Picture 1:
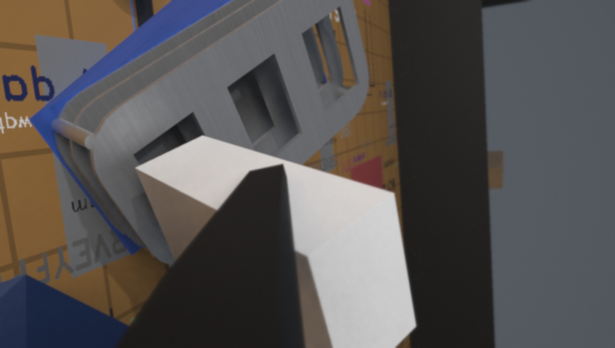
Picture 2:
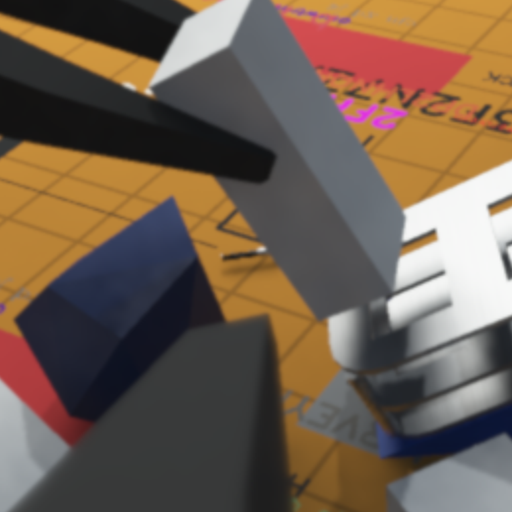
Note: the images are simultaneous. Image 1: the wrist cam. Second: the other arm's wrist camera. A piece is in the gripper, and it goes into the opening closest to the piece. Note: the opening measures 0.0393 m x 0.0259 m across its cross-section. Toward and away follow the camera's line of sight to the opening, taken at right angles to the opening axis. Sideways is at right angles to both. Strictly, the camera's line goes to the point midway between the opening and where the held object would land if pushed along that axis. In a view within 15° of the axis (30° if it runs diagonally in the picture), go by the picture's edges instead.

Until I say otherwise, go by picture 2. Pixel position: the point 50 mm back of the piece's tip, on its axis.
[273, 133]
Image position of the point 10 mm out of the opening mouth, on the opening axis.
[391, 258]
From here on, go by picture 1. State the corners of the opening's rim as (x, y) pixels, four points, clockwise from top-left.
[133, 154], [193, 111], [234, 193], [184, 236]
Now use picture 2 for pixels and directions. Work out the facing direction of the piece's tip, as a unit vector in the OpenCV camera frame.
[0.51, 0.68, 0.52]
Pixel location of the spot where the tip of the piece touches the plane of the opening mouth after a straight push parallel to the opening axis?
[380, 294]
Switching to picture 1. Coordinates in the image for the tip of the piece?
[189, 200]
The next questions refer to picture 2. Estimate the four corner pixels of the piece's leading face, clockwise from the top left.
[337, 244], [407, 216], [393, 293], [318, 322]
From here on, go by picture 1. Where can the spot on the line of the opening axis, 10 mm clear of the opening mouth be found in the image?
[204, 183]
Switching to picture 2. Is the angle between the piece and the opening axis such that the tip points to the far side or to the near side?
Near side
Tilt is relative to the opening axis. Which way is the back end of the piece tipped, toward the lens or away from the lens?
Away from the lens
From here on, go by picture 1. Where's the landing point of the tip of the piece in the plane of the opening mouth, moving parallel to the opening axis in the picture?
[172, 191]
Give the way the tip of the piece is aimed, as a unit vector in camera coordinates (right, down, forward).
[-0.65, -0.21, 0.73]
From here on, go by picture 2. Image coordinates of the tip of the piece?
[364, 267]
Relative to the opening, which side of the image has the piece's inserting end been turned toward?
Right
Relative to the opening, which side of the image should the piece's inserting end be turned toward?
Left
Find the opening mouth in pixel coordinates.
[405, 281]
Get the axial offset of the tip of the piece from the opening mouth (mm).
11.3 mm
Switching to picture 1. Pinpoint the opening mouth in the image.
[188, 175]
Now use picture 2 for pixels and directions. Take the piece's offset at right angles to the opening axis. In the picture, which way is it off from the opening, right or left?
left
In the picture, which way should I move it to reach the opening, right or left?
right
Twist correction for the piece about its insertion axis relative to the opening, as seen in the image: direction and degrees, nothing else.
counterclockwise 10°
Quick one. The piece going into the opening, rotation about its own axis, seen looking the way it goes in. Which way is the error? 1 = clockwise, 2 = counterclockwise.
1
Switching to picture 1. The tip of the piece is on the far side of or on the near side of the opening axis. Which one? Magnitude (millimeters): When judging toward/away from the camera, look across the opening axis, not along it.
Near side, 3.2 mm
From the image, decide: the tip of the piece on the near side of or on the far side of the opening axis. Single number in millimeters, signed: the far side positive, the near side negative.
-3.2
